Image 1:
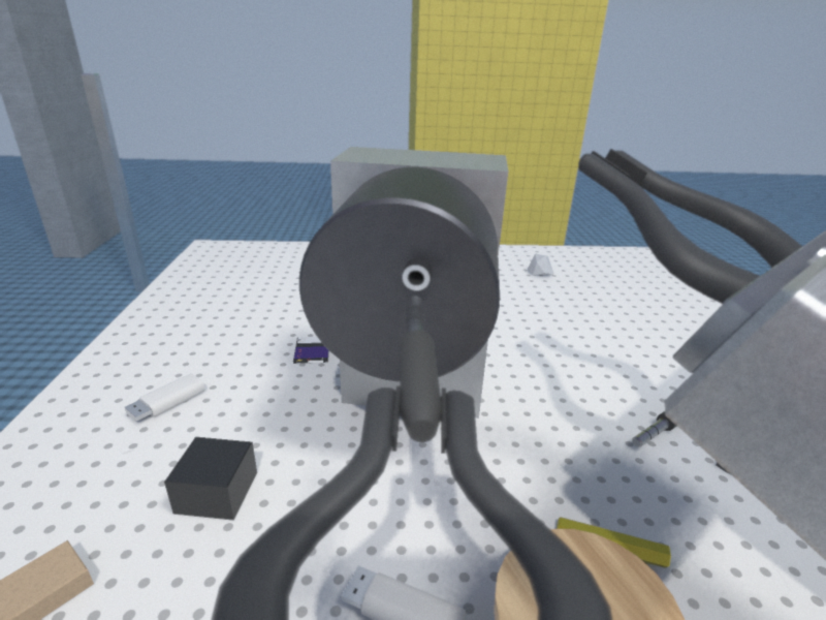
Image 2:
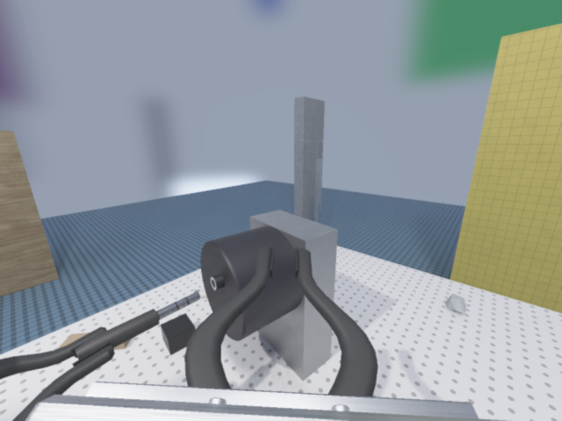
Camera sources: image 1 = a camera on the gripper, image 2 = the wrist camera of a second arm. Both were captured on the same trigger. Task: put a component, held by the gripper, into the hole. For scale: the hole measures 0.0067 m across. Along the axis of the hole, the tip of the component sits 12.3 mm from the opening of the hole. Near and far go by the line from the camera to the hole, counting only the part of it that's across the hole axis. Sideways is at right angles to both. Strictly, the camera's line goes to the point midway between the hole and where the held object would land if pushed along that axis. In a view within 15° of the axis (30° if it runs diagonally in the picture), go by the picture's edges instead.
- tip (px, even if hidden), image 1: (414, 302)
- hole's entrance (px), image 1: (416, 277)
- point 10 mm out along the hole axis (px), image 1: (412, 288)
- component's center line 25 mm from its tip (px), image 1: (416, 337)
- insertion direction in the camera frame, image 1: [0.13, -0.46, 0.88]
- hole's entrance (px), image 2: (213, 283)
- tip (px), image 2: (198, 295)
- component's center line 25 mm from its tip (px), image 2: (163, 312)
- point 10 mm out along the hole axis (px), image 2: (200, 288)
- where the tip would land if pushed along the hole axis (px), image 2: (214, 289)
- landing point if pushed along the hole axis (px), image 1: (418, 288)
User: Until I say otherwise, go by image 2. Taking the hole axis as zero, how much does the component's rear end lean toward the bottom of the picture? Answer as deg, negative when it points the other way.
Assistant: 4.6
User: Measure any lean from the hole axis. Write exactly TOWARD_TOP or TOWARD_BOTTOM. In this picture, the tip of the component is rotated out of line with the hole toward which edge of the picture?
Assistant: TOWARD_TOP
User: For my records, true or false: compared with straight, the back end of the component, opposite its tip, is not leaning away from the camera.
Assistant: True
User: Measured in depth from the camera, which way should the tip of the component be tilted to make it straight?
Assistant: Toward the camera
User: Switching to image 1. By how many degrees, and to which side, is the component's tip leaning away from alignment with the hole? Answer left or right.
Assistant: 8.7 degrees, left
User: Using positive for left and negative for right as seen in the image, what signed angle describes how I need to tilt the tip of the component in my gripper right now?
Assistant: -8.7°
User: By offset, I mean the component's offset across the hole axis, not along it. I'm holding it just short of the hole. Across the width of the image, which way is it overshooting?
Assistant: To the right.
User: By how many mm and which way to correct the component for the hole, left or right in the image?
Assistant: 2.0 mm left
